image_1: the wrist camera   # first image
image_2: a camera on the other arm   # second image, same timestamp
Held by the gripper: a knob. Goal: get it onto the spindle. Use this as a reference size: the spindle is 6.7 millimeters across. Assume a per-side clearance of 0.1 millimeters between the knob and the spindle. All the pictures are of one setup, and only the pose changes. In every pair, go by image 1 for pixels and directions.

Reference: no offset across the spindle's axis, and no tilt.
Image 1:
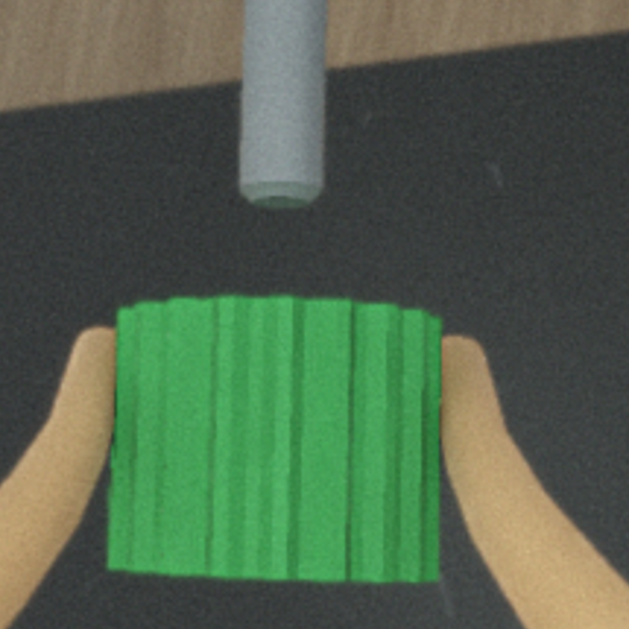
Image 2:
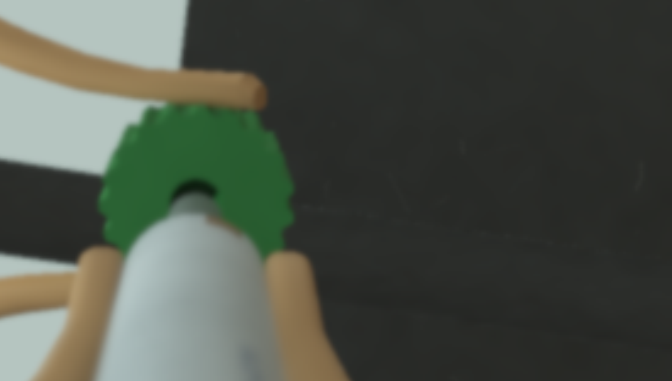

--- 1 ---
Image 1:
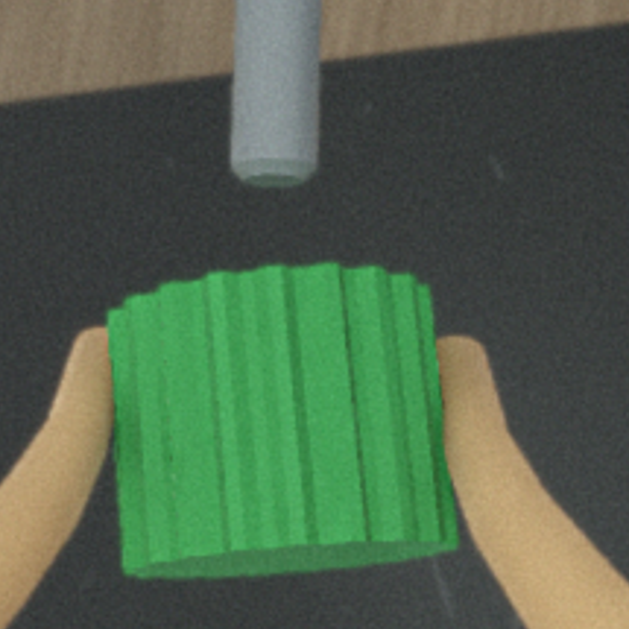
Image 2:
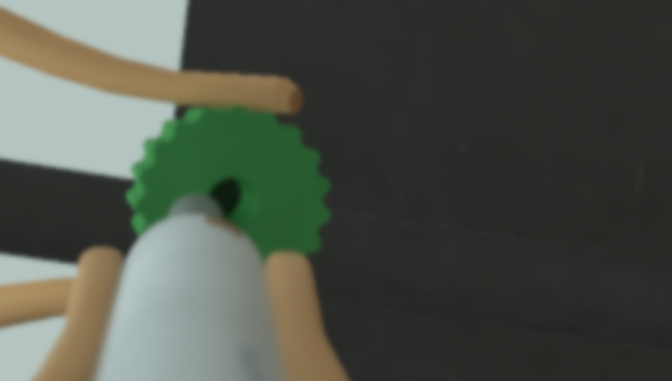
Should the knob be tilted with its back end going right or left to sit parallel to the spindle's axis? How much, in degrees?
Left, 6.6°

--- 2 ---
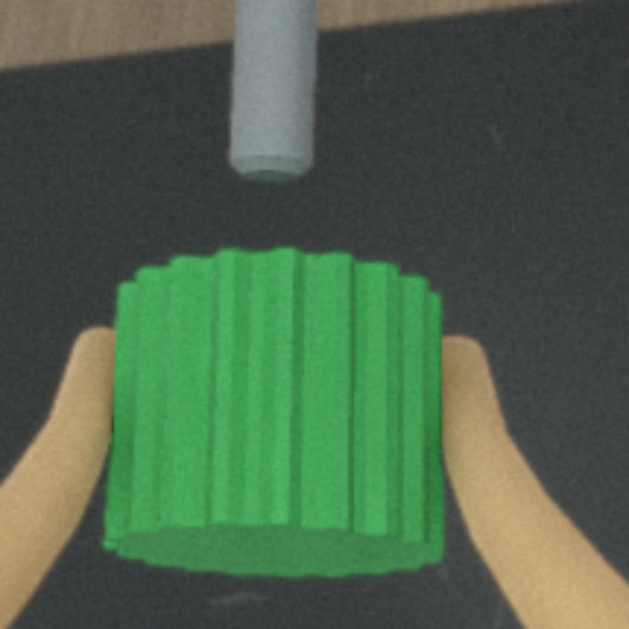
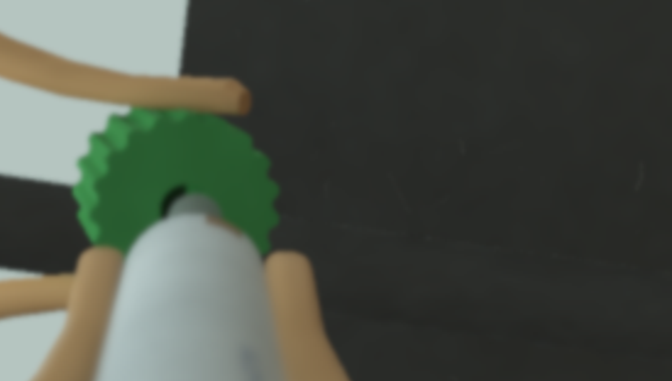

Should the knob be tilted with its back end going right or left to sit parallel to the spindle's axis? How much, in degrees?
Left, 0.6°

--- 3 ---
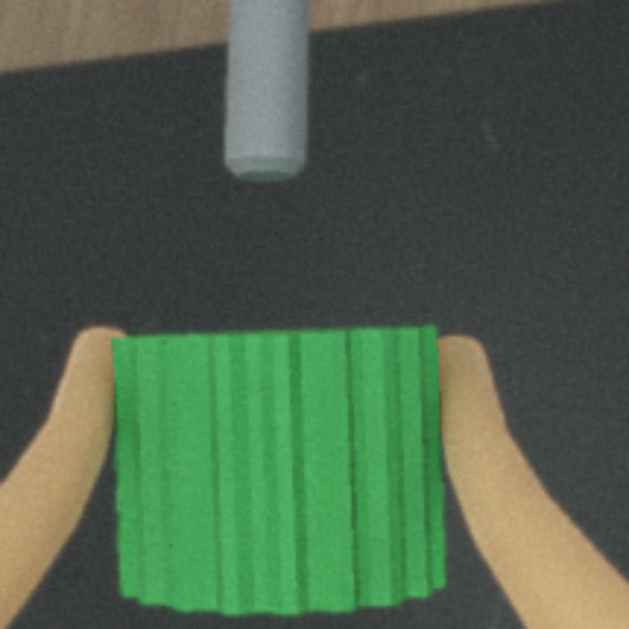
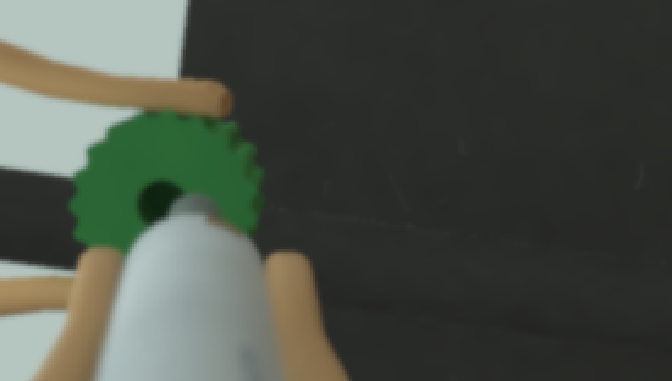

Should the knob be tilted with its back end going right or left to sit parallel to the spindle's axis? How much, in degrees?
Left, 3.5°

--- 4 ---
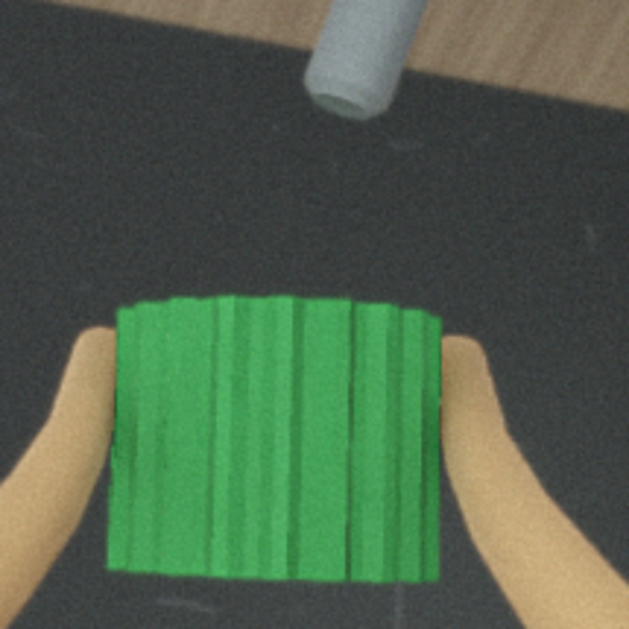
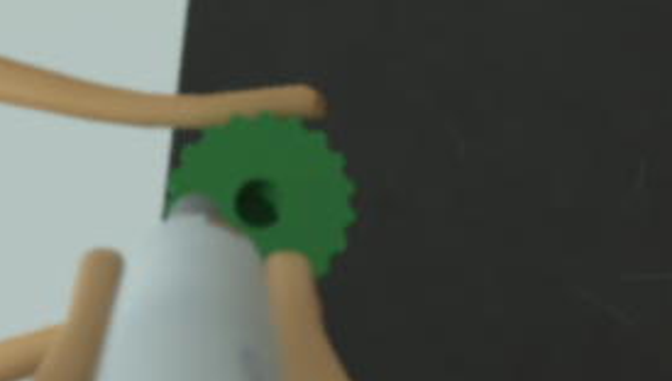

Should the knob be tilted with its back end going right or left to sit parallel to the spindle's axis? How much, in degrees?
Left, 18.9°
